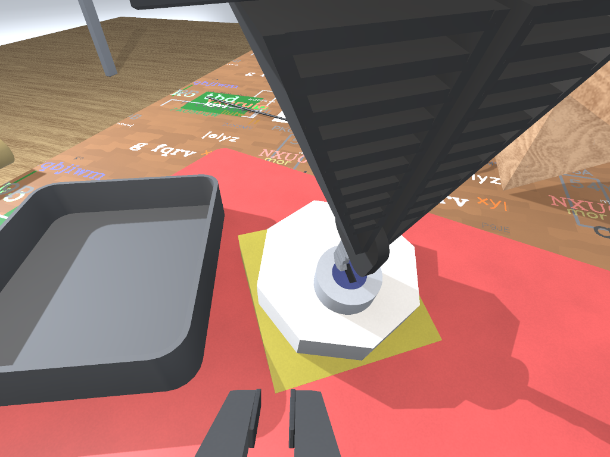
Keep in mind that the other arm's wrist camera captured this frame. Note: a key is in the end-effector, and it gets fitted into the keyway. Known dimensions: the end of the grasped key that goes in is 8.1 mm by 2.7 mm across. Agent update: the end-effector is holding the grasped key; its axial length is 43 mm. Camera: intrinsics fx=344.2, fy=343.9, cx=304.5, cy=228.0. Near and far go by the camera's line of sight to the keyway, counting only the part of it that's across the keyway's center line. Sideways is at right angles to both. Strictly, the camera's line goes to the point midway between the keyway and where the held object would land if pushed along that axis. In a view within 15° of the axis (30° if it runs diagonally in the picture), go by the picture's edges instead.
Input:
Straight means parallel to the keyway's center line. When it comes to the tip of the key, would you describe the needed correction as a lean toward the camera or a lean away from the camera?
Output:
Toward
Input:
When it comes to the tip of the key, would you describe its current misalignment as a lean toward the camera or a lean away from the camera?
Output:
Away
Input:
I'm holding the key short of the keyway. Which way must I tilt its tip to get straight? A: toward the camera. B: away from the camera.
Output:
A
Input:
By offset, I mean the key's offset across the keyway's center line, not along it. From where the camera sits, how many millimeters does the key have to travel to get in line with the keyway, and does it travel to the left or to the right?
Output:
5.1 mm, to the right
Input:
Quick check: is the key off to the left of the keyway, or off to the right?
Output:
It's off to the left.
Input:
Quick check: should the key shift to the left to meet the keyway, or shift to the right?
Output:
It should shift to the right.
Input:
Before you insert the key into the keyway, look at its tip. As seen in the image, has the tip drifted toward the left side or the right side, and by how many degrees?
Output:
The left side, 6 degrees
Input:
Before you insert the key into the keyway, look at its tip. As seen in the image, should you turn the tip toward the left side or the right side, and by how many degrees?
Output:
The right side, 6 degrees
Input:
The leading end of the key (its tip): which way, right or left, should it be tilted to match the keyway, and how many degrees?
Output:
Right, 6°
